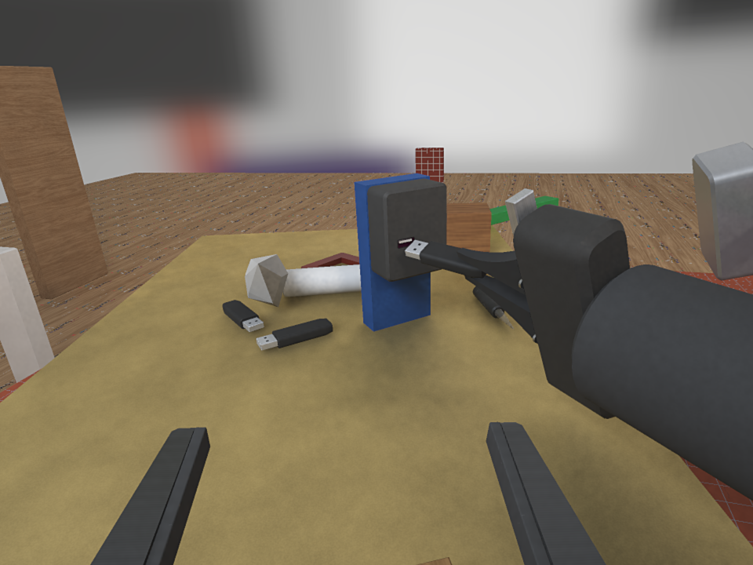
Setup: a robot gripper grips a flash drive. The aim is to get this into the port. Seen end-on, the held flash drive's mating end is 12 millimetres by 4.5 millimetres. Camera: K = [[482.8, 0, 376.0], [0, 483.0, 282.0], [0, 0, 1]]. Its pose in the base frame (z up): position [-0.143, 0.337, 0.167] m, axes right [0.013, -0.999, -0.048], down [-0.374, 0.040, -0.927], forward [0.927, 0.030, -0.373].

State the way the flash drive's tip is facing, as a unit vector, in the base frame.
[0.62, 0.78, 0.06]
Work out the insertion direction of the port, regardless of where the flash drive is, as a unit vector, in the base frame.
[0.88, 0.48, 0.00]
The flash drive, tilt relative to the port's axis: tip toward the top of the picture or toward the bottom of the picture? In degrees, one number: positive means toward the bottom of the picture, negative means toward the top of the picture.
9
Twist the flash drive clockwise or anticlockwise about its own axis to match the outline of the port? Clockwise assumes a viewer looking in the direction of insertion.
Clockwise
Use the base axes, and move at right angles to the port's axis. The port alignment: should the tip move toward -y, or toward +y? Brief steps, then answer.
Move toward the bottom of the picture ≈ -1.8 mm, along [-0.25, 0.46, -0.85]
Move further from the camera ≈ 2.8 mm, along [0.41, -0.75, -0.52]
y: -1.8 × 0.46 + 2.8 × -0.75 = -2.9 mm
So: -y
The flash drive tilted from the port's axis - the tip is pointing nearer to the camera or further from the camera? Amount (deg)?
Nearer, 21 degrees
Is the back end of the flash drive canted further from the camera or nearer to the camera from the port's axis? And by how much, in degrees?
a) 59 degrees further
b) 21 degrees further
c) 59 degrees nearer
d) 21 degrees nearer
b
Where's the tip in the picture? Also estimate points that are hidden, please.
(410, 247)
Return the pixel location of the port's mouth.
(406, 242)
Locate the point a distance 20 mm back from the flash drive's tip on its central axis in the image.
(437, 254)
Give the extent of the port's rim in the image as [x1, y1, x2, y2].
[397, 237, 414, 248]
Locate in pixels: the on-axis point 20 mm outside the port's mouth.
(422, 250)
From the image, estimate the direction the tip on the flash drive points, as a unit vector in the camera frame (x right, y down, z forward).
[-0.78, -0.26, 0.58]
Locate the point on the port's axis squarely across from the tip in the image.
(414, 246)
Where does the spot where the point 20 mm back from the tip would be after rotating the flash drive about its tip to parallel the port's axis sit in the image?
(427, 256)
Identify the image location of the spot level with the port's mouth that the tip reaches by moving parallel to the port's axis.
(401, 243)
